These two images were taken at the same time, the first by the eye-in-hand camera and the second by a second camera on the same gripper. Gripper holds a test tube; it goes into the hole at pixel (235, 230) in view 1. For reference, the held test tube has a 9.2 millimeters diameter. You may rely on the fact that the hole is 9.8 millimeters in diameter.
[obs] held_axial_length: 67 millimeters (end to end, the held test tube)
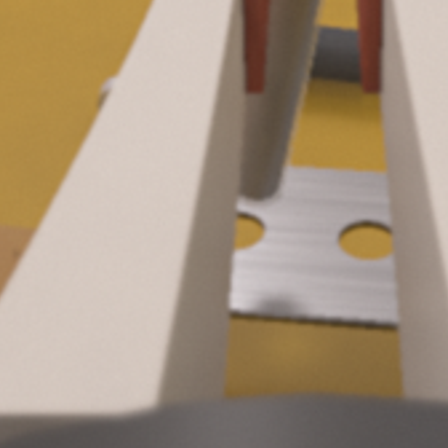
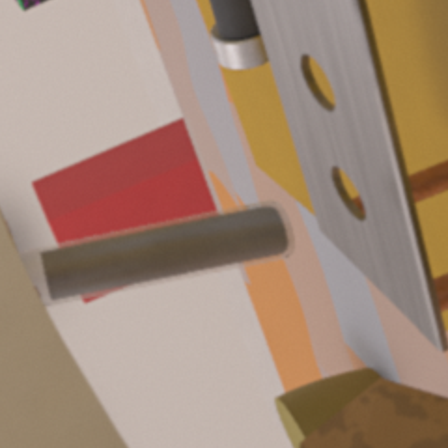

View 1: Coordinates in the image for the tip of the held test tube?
(252, 190)
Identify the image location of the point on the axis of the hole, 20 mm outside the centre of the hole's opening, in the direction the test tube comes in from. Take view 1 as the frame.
(232, 125)
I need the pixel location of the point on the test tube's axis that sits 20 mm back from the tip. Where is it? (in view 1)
(276, 77)
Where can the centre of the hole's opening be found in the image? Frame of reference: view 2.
(347, 193)
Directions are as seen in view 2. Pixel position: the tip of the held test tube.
(283, 227)
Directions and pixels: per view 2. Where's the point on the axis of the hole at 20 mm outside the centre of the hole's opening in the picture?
(232, 240)
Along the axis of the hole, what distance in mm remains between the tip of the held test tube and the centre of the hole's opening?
14 mm
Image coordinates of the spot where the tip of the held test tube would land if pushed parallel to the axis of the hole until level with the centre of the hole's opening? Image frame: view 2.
(367, 193)
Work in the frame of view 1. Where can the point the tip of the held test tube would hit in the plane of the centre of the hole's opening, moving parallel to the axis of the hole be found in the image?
(254, 262)
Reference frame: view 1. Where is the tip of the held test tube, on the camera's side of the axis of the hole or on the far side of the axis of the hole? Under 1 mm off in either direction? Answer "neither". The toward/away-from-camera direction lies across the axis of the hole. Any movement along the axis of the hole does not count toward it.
camera's side
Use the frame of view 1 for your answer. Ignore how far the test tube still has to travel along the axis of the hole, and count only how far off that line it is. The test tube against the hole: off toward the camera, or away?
toward the camera
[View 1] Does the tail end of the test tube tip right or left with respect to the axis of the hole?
right
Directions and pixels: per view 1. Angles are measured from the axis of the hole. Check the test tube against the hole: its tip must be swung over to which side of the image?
Right
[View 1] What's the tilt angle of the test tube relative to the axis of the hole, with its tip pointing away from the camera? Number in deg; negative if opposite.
-1
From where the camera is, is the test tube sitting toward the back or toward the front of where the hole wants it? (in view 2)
front
